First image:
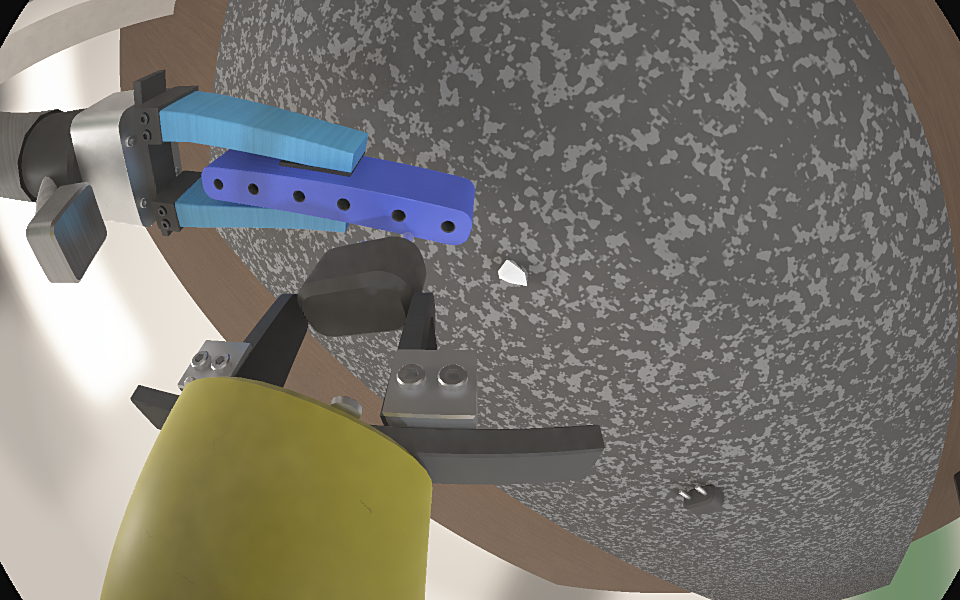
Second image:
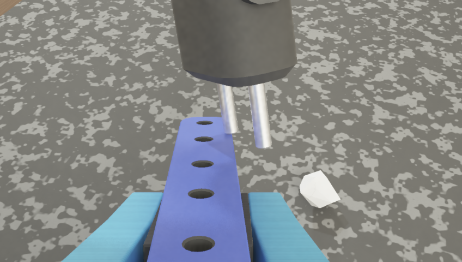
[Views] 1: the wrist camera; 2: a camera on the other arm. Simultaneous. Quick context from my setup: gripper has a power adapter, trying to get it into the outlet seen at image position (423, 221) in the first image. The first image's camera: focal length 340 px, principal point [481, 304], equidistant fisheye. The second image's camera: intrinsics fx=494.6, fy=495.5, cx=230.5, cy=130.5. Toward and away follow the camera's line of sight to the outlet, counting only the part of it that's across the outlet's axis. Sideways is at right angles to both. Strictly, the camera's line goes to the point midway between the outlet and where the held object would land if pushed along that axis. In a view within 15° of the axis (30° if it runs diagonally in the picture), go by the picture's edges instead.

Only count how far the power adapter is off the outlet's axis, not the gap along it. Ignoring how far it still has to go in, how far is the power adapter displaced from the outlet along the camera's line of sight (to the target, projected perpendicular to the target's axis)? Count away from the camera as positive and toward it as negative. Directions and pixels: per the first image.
+14 mm
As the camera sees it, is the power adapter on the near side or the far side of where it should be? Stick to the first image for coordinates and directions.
the far side
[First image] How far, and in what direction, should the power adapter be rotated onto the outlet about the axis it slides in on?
25 degrees clockwise
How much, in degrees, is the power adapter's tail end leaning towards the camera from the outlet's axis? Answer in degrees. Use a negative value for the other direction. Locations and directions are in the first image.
8
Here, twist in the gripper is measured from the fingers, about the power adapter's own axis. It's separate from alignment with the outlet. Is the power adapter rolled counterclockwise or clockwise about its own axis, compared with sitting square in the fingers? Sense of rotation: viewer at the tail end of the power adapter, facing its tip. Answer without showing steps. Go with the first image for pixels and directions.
counterclockwise
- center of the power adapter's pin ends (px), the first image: [385, 240]
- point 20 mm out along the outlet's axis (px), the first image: [414, 254]
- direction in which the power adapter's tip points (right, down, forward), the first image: [0.00, -0.62, 0.78]
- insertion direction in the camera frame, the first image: [0.02, -0.73, 0.68]
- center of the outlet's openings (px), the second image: [204, 130]
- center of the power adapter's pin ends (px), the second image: [246, 139]
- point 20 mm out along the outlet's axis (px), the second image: [203, 65]
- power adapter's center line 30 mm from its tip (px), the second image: [231, 33]
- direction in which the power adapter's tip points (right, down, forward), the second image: [0.14, 0.95, 0.29]
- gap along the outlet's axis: 1 mm
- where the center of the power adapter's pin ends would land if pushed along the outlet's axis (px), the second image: [246, 142]
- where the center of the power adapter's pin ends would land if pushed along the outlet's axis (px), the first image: [386, 239]
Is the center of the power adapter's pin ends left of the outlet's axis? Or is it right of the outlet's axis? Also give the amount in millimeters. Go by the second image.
right, 13 mm
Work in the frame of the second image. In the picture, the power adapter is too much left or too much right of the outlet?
Too much right
